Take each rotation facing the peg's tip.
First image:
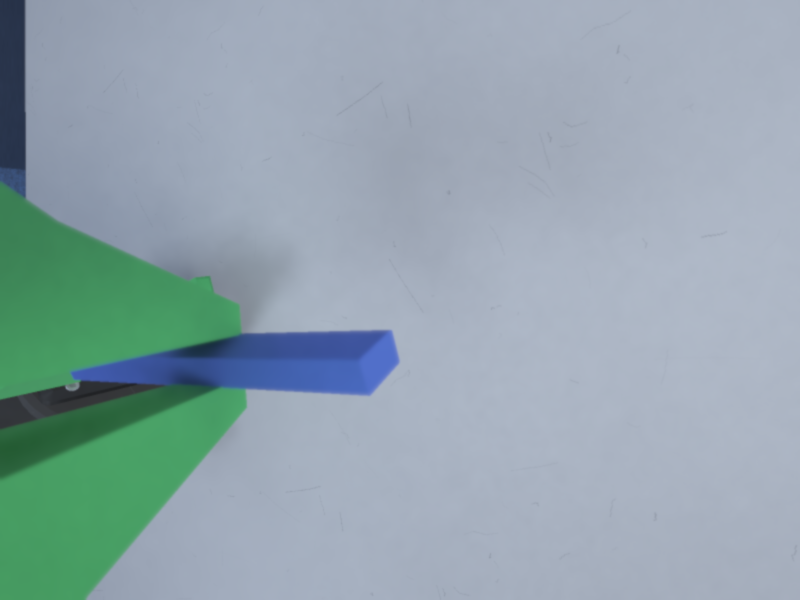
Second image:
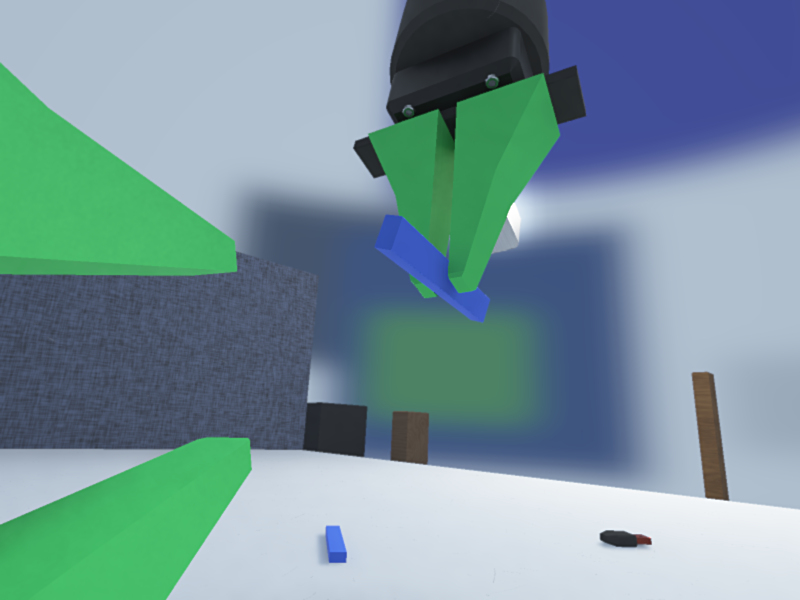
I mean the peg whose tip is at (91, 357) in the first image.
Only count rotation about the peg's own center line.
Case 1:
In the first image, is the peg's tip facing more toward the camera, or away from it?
Away

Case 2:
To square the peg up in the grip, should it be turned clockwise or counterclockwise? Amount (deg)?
Counterclockwise, 19°
